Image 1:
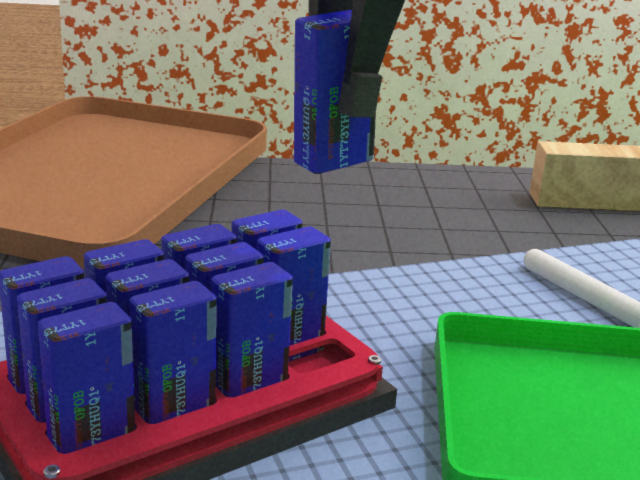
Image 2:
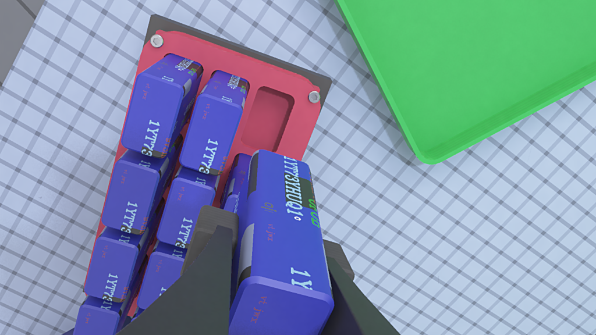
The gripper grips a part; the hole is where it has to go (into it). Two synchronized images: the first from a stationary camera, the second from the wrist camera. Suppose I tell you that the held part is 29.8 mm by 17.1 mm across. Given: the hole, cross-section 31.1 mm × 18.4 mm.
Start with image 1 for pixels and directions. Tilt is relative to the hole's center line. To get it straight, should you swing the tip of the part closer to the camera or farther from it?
closer
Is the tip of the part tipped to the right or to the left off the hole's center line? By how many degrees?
2° right
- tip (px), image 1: [333, 161]
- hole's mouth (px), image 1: [317, 355]
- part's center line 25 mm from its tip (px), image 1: [335, 100]
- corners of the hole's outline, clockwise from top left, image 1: [276, 355], [334, 336], [358, 355], [300, 375]
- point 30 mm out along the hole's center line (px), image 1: [321, 294]
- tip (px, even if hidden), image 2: [267, 199]
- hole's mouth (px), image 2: [267, 121]
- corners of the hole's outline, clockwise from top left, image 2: [259, 83], [296, 97], [274, 156], [238, 144]
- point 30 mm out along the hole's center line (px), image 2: [266, 140]
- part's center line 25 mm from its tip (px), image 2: [266, 248]
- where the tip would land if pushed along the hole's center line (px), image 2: [269, 117]
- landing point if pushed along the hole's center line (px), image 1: [321, 354]
